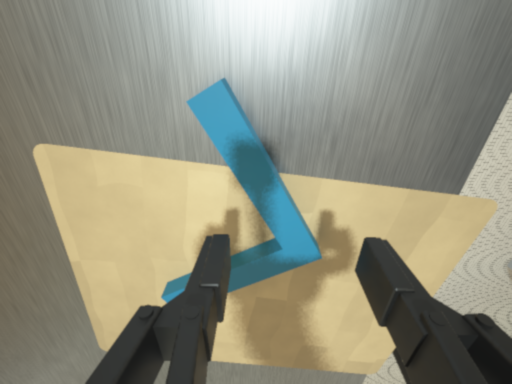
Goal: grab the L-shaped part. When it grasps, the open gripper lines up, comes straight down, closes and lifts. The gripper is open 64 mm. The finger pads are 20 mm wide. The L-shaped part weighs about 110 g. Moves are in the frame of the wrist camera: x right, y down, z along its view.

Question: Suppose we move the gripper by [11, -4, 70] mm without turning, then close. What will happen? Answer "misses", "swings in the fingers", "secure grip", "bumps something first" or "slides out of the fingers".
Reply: secure grip
